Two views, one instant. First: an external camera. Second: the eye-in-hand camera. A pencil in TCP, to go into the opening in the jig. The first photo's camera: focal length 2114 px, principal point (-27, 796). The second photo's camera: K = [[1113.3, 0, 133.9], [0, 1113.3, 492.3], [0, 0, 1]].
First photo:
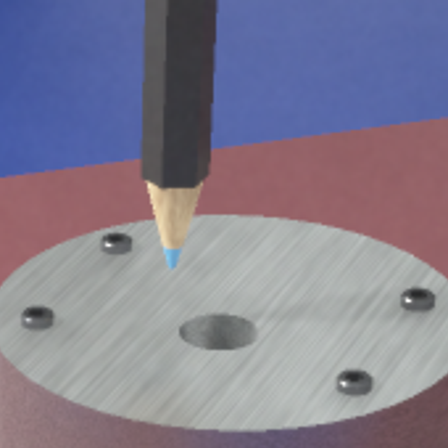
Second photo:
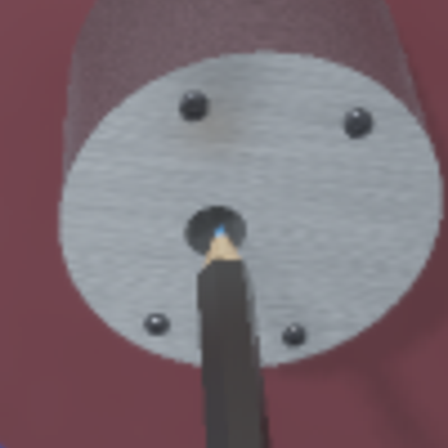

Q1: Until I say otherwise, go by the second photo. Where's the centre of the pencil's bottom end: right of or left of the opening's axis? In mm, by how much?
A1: right, 1.0 mm

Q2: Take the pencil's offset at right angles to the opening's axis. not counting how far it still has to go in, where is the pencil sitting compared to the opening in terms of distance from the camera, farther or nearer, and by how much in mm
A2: nearer, 7.9 mm
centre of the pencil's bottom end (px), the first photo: (172, 267)
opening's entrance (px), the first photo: (219, 331)
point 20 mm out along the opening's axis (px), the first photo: (225, 208)
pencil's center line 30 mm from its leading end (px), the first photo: (178, 72)
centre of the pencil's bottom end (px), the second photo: (220, 229)
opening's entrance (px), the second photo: (215, 232)
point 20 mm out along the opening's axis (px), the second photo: (220, 298)
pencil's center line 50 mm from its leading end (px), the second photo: (236, 422)
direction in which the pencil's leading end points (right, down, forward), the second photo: [0.00, -0.77, 0.64]
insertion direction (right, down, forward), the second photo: [0.00, -0.77, 0.64]
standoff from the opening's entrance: 9.6 mm
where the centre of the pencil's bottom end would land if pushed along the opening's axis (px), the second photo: (217, 199)
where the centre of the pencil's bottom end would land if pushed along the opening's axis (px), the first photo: (170, 324)

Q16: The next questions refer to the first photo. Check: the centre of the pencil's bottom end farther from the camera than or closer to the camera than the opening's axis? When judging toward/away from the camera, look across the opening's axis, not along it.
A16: farther

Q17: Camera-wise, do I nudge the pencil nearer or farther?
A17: nearer
